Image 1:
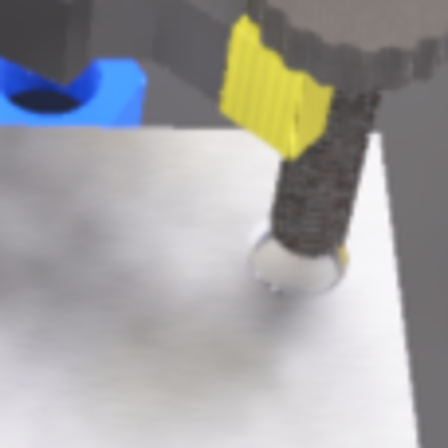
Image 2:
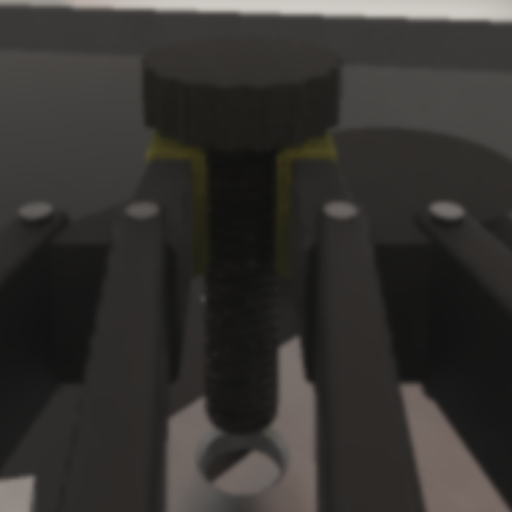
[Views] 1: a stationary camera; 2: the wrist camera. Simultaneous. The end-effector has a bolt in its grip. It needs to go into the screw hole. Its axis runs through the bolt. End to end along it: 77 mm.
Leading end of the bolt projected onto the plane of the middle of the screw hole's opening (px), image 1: (302, 257)
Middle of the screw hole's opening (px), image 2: (242, 454)
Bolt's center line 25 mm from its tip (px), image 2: (241, 303)
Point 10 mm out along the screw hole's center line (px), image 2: (242, 413)
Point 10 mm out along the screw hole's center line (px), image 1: (303, 224)
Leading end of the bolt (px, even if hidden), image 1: (308, 227)
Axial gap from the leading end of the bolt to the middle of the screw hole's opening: 10.0 mm
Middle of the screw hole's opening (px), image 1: (297, 254)
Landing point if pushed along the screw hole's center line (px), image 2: (241, 450)
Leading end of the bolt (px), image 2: (241, 410)
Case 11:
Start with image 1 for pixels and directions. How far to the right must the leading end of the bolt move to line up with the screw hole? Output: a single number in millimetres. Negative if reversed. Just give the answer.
-0.9
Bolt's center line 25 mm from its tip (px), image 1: (324, 149)
